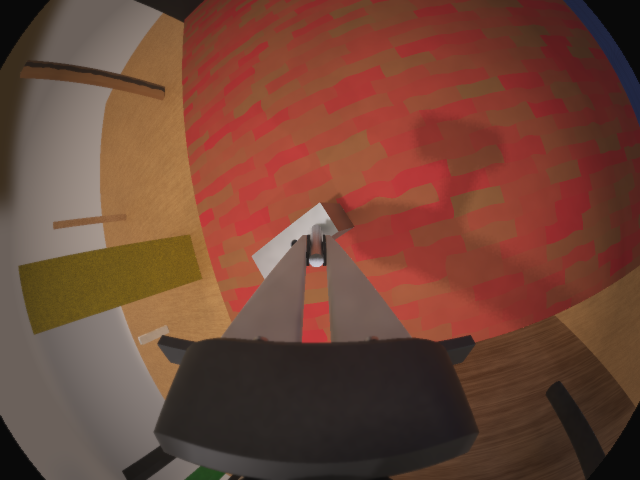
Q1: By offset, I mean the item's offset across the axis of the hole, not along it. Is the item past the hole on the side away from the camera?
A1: No

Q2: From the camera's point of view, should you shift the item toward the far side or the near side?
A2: The far side

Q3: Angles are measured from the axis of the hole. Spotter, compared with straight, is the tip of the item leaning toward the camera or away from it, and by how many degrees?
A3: Away from the camera, 21°

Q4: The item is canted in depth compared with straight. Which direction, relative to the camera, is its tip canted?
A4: Away from the camera

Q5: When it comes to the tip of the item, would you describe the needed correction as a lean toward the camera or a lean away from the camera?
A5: Toward

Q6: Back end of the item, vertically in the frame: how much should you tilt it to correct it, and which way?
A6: 15°, up

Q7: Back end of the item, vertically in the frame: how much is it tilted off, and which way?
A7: 15°, down

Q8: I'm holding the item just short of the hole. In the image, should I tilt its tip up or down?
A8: Down

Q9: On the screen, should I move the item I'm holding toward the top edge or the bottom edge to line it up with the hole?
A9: bottom

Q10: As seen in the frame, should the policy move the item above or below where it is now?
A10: Below

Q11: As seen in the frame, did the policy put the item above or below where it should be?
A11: Above
